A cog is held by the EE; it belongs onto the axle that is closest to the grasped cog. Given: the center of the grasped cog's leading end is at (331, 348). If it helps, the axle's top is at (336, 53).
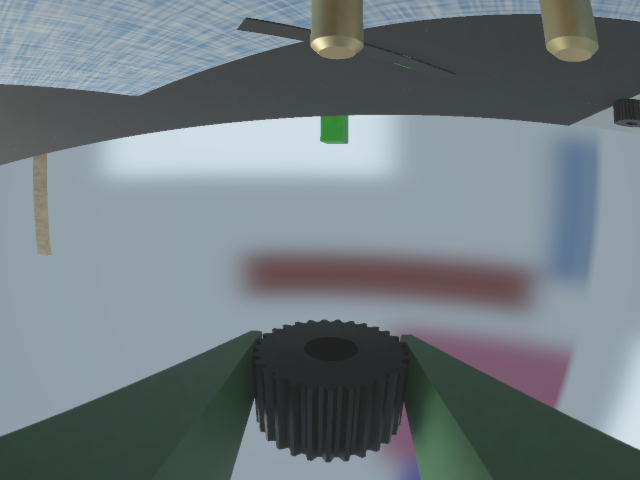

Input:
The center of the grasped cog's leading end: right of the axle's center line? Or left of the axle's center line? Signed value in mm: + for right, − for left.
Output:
0
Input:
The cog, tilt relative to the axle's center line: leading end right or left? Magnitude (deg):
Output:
0.0 deg
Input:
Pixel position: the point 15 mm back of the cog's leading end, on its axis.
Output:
(329, 396)
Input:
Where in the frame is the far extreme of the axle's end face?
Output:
(336, 59)
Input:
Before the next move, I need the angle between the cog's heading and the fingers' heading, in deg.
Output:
90.0 deg
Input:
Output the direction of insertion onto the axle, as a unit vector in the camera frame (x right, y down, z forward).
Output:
[0.02, -0.99, -0.16]
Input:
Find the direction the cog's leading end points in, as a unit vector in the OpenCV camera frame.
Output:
[0.02, -0.99, -0.16]
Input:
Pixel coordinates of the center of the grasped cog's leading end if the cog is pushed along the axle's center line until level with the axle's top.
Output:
(336, 53)
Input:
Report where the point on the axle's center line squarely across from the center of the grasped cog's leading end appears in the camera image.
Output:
(331, 347)
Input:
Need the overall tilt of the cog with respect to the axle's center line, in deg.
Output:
0.0 deg
